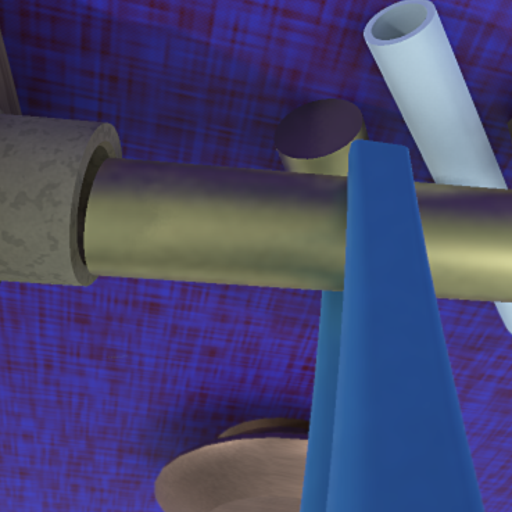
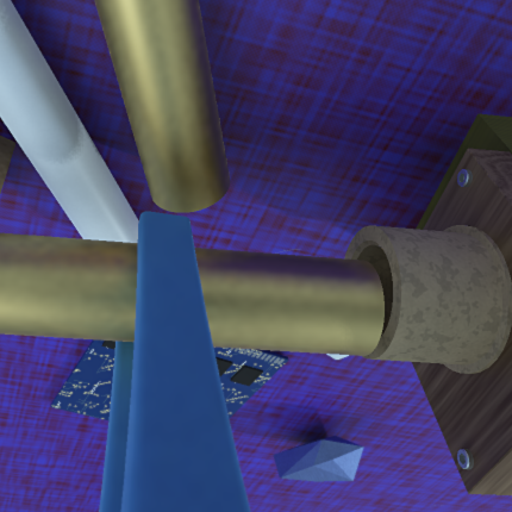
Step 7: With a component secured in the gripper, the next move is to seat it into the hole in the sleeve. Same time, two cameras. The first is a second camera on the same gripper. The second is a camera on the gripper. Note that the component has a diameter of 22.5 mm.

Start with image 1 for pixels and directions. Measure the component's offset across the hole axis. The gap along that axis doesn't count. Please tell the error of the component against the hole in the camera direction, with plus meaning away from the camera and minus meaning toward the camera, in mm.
-4 mm
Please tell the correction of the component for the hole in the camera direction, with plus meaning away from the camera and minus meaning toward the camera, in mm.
+4 mm
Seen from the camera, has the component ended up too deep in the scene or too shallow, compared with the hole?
Too shallow
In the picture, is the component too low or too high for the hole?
It's too low in the picture.
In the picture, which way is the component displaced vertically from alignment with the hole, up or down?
Down
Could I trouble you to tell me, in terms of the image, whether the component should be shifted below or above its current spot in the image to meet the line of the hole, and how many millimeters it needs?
Above, 2 mm
